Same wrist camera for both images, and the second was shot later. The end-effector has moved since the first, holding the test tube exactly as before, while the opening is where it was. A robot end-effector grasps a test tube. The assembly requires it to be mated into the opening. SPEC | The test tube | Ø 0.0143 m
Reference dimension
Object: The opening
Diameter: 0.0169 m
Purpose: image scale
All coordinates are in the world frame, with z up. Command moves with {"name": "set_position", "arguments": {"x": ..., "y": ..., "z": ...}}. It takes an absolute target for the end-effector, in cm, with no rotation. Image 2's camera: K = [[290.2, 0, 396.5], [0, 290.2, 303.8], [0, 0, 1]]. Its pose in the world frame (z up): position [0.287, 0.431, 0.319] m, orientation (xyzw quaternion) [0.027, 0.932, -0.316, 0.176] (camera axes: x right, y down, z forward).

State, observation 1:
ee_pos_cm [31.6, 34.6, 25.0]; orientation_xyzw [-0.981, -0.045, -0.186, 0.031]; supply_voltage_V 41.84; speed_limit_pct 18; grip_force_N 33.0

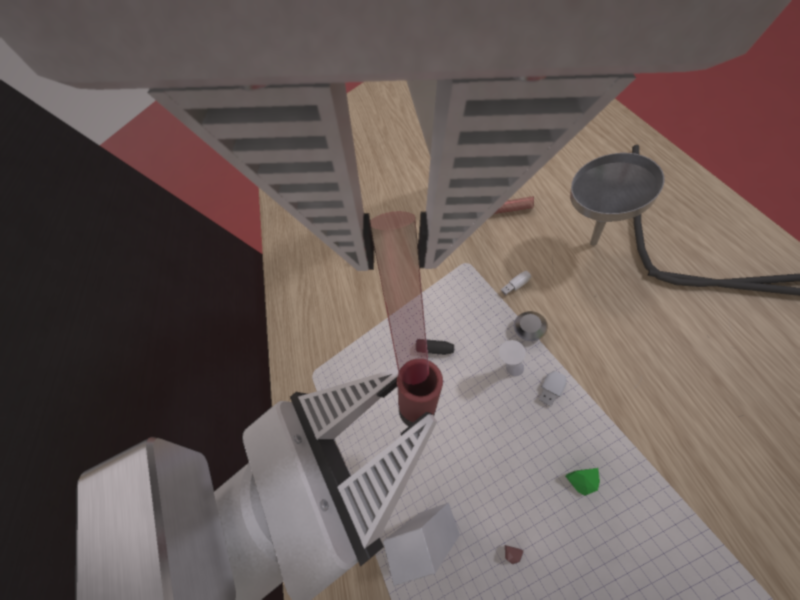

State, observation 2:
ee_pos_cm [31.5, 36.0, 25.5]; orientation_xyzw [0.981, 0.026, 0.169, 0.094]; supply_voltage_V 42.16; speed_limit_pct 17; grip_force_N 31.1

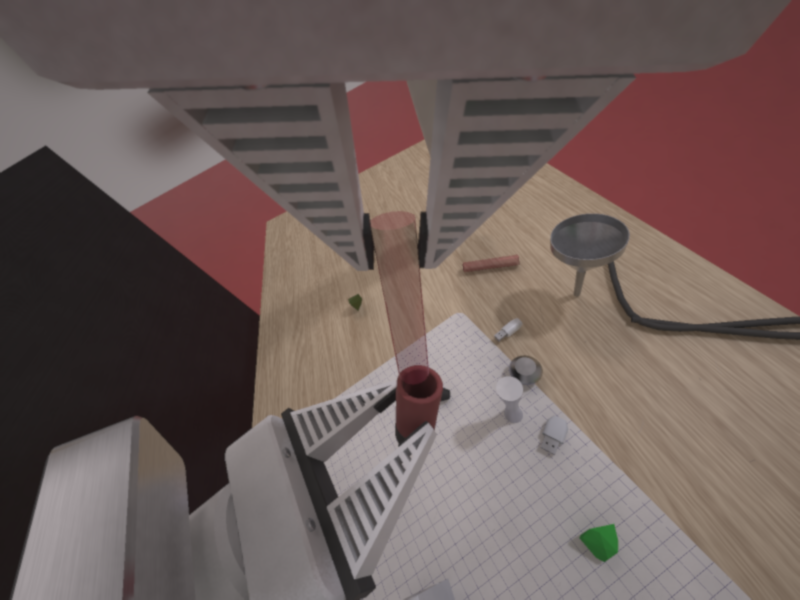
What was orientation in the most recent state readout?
[0.981, 0.026, 0.169, 0.094]
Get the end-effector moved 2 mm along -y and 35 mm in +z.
{"name": "set_position", "arguments": {"x": 31.5, "y": 35.8, "z": 29.0}}
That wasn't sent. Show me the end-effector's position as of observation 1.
[31.6, 34.6, 25.0]
